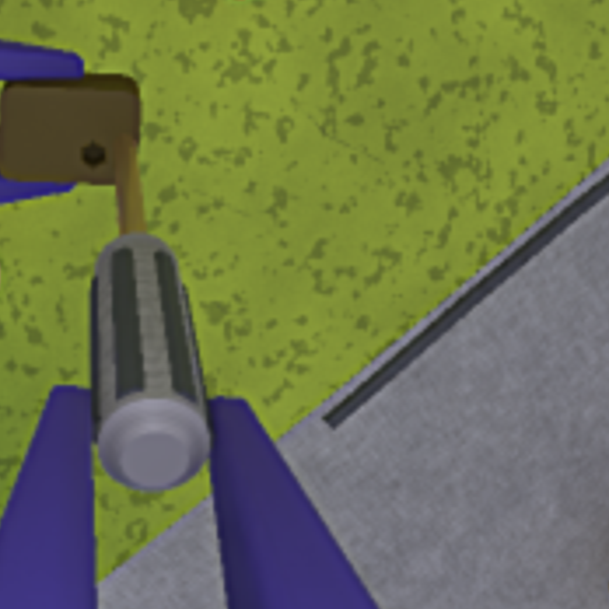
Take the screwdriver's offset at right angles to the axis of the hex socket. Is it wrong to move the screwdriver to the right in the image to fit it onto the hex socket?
Yes
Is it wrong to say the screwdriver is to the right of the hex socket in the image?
No
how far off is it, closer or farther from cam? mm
closer, 3.4 mm
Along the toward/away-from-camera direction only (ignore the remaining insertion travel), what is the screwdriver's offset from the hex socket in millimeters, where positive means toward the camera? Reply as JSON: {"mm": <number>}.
{"mm": 3.4}
